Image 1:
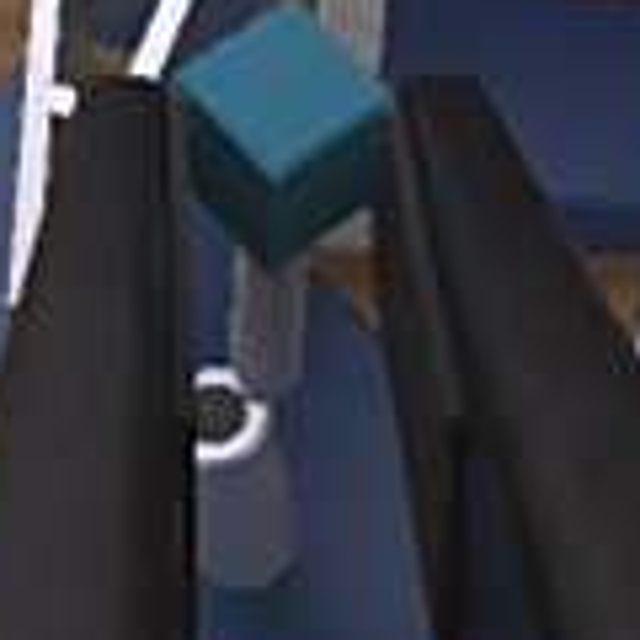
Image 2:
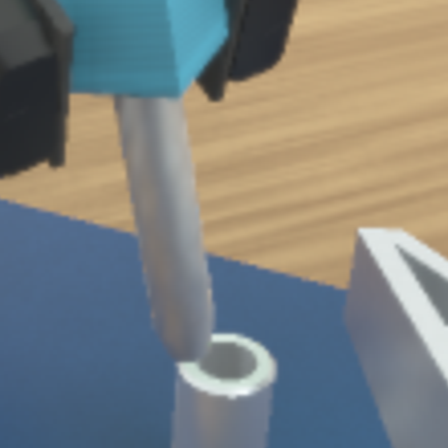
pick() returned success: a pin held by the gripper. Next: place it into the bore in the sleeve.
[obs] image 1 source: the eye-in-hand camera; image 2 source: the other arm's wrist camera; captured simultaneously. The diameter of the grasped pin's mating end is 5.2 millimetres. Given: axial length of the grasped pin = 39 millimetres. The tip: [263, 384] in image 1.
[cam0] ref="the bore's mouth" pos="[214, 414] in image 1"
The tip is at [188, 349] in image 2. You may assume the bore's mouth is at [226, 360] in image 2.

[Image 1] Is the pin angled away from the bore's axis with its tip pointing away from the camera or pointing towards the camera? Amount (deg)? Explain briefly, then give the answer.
Tip at [263, 384]
30 mm back along its center line: [279, 161]
If it were straight, that would be at [209, 131]
The difference has a component of 41.0 px towards the camera
At about 11.78 px/mm, that's 41.0 / 11.78 = 3.5 mm
Its top leans asin(3.5 / 30) = 7° that way, so its tip points away from the camera
So: 7 deg away
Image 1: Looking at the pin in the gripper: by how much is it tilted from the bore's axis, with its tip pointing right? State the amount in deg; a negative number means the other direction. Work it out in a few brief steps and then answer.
Tip at [263, 384]
30 mm back along its center line: [279, 161]
If it were straight, that would be at [209, 131]
The difference has a component of 60.3 px right
At about 14.6 px/mm, that's 60.3 / 14.6 = 4.1 mm
Its top leans asin(4.1 / 30) = 8° that way, so its tip points left
So: -8
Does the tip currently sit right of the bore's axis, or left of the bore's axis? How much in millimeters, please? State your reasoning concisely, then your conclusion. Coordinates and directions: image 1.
Tip at [263, 384], bore at [214, 414]
Gap along the axis ≈ 2.9 mm
Pushed straight in, it lands at [268, 406]
Its miss has a component of 54.4 px right
Scale that way ≈ 13.06 px/mm
Offset = 54.4 / 13.06 = 4.2 mm
So: 4.2 mm right
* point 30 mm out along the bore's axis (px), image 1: [155, 166]
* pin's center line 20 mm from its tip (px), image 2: [155, 147]
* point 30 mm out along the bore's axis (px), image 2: [256, 47]
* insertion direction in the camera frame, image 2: [0.03, 0.82, 0.57]
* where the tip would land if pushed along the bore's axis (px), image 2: [186, 375]
